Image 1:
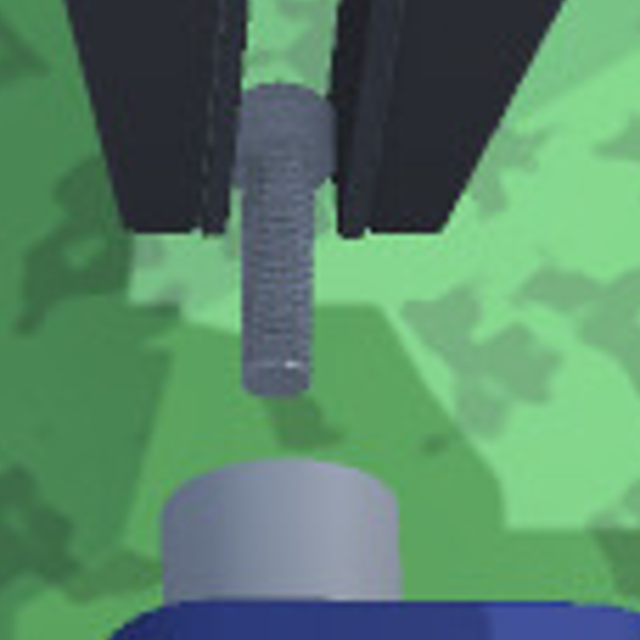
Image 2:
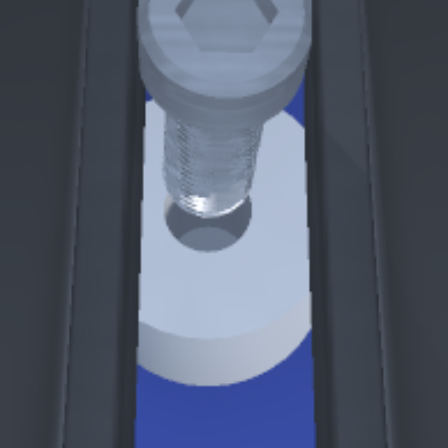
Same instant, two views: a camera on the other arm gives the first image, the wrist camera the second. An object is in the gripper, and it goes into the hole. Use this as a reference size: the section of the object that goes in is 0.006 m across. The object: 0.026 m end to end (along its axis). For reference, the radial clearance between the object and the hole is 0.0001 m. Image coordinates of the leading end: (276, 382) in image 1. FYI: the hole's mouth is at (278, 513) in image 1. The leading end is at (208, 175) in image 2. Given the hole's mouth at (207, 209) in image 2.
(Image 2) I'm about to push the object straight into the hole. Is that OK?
No. Swing the object's tail end 2° left, pivoting on its leading end. Shift the object 1.2 mm away from the camera. Then guide it straight in.
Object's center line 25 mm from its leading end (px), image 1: (278, 124)
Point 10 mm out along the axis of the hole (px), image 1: (274, 403)
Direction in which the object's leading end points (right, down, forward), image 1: [-0.05, 0.92, -0.40]
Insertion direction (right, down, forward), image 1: [-0.01, 0.92, -0.39]
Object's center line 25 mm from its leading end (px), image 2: (225, 21)
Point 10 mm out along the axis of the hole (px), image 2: (207, 164)
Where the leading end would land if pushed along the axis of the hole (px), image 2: (208, 226)
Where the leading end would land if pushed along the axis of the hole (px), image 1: (280, 506)
